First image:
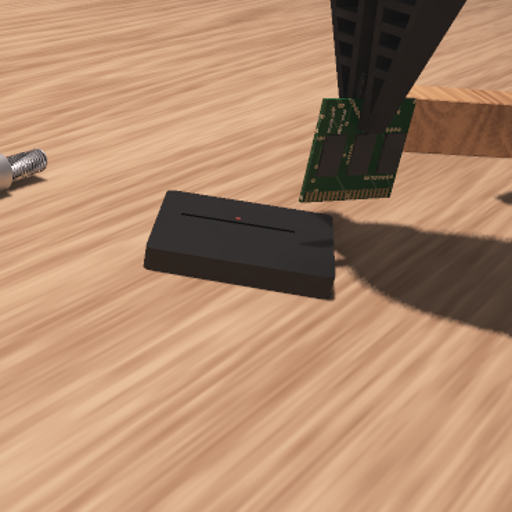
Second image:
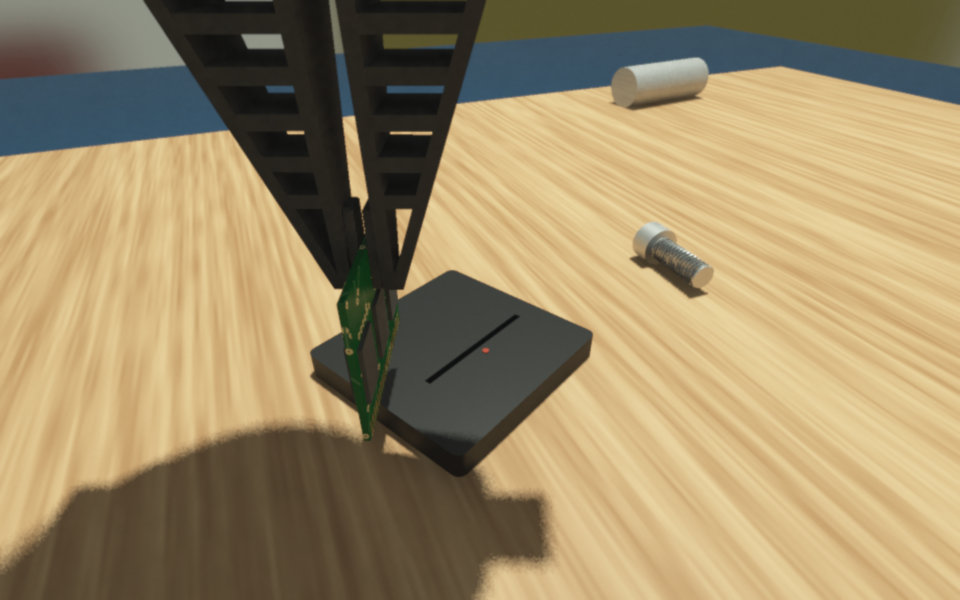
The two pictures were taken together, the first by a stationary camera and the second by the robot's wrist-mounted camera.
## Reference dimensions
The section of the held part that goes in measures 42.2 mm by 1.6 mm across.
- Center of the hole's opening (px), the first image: (237,222)
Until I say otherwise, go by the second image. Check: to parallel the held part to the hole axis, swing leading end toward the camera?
Yes
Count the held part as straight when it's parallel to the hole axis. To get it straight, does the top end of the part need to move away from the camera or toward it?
Away
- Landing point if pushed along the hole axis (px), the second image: (390,415)
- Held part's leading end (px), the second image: (384,373)
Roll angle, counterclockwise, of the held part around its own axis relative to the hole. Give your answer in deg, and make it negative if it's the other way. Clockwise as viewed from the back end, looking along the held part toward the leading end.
+39
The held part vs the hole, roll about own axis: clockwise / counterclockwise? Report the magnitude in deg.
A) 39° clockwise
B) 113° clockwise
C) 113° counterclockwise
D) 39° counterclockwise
D
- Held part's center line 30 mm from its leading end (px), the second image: (369,272)
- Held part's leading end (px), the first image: (345,199)
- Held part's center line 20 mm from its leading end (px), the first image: (358,146)
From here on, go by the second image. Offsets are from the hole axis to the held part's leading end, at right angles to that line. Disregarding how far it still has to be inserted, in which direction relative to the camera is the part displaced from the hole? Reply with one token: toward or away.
toward
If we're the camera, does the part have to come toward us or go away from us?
away from us
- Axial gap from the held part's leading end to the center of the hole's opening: 14.9 mm
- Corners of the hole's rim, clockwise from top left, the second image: (424,380), (515,314), (520,316), (429,384)
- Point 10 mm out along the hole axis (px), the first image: (242,197)
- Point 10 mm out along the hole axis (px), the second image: (475,320)
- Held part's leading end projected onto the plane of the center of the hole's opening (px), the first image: (336,237)
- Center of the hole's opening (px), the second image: (476,346)
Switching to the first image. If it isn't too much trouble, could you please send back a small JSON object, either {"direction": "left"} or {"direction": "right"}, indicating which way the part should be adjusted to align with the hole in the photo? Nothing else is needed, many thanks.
{"direction": "left"}
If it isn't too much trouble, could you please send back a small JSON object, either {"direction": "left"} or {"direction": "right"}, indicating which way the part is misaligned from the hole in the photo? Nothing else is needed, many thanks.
{"direction": "right"}
